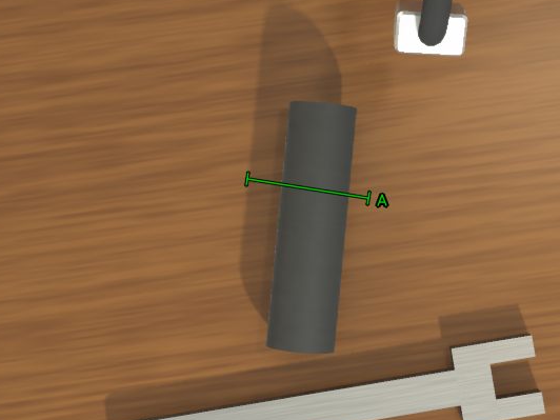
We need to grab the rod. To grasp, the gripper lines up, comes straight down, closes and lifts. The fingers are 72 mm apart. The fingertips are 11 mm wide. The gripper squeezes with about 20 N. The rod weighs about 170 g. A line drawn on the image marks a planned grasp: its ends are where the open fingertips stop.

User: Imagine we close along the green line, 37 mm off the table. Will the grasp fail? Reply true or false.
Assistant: true
